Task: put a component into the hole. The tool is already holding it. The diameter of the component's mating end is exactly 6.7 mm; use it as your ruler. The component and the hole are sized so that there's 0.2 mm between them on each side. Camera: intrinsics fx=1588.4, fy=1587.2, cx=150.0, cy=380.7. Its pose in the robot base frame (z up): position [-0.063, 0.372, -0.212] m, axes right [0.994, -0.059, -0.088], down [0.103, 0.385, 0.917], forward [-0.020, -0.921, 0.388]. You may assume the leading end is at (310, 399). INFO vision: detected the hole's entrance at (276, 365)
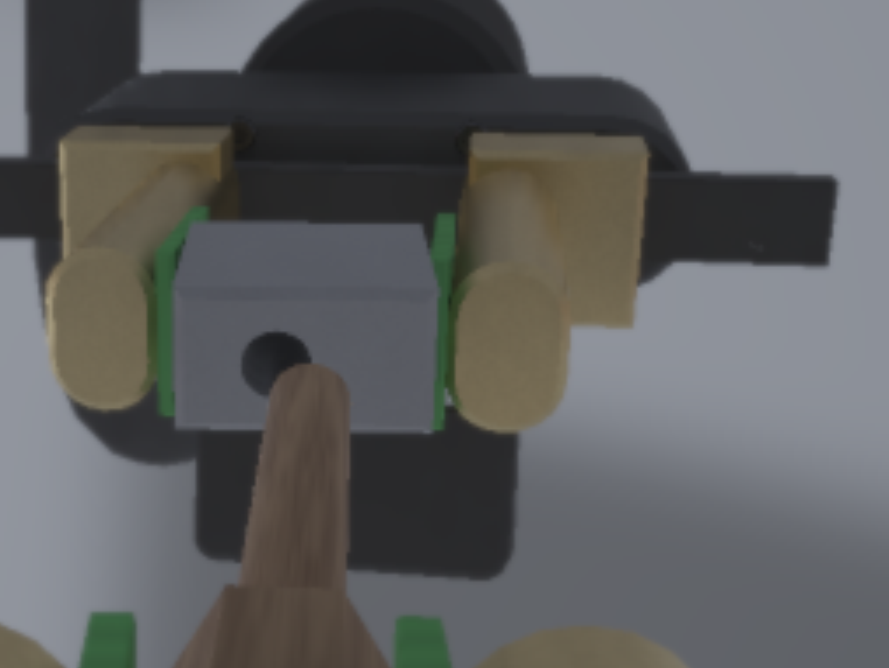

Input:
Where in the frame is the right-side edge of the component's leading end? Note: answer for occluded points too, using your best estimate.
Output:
(343, 400)
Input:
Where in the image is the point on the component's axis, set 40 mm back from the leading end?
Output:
(288, 622)
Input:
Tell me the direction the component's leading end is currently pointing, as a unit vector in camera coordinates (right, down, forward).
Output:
[0.13, -0.32, 0.94]
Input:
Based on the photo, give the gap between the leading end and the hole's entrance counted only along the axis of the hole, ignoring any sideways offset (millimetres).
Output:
27.1 mm
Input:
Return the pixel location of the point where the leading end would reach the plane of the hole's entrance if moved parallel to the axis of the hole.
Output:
(310, 305)
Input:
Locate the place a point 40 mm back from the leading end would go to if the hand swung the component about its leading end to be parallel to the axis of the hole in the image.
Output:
(310, 630)
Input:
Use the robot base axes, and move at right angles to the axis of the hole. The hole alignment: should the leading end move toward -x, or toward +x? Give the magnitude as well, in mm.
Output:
-x, 2.6 mm
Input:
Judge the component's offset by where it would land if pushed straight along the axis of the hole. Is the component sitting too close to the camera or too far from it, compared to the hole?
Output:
Too close
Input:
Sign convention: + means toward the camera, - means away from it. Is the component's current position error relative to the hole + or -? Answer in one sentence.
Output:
The error is +.
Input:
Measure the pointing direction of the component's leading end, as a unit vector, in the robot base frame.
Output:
[0.07, -1.00, 0.06]
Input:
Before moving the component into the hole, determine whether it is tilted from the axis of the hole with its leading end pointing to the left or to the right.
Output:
right
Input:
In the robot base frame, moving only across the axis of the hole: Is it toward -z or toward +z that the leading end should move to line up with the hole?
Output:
+z
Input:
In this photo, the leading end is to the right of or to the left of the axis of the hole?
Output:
right
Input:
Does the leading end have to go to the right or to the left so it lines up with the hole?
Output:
left
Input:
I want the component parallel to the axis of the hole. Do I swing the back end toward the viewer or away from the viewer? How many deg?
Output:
away, 1°
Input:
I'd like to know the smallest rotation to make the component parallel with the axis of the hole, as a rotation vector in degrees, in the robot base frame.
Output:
[1, 0, -2]
